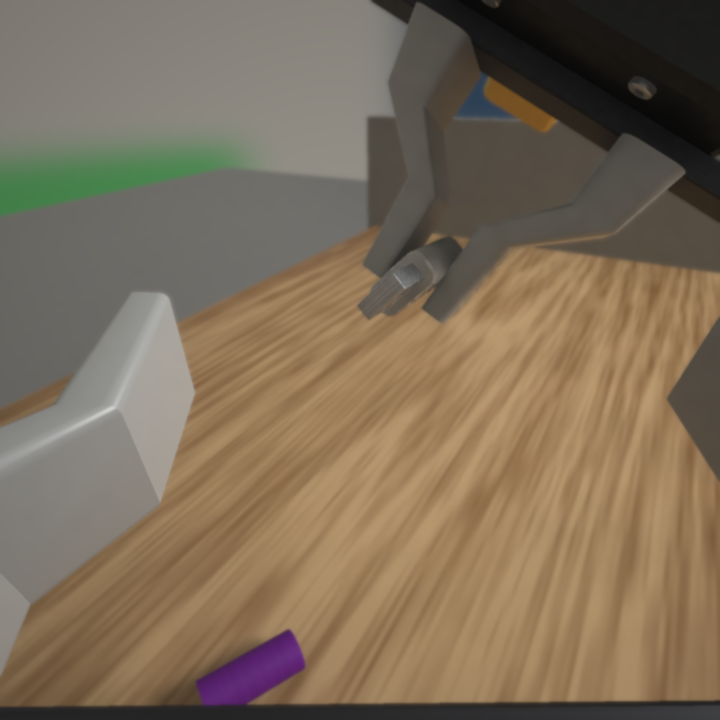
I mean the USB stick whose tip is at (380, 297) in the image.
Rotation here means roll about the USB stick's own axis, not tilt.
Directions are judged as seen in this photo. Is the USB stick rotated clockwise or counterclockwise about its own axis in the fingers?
clockwise

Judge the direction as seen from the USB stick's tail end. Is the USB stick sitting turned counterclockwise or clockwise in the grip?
counterclockwise
